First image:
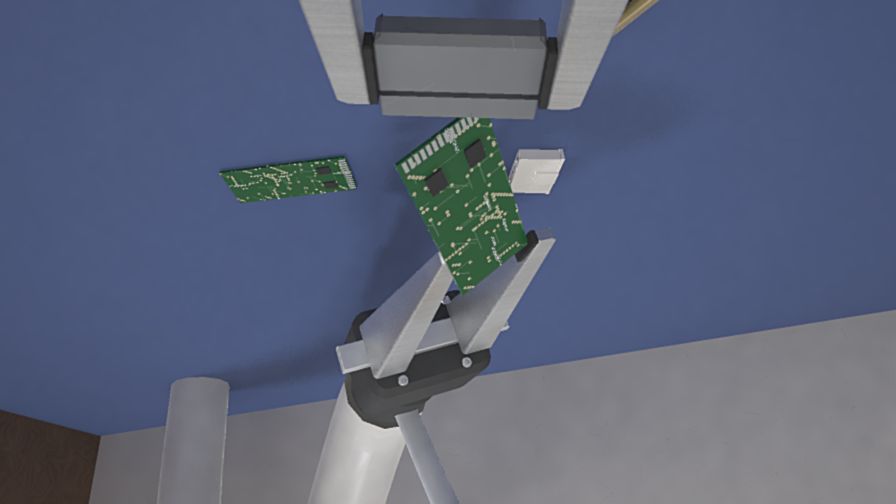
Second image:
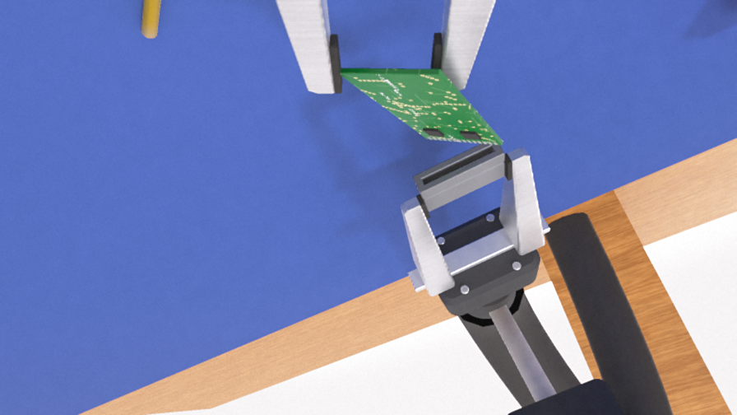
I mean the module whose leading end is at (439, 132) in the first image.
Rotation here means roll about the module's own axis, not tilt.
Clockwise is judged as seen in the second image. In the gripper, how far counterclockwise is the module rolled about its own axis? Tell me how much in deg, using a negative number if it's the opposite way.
-12

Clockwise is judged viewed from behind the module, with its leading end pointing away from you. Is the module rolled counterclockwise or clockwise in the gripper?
Clockwise

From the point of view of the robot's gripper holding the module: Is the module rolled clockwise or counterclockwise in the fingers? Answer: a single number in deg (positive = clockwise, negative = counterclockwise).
12
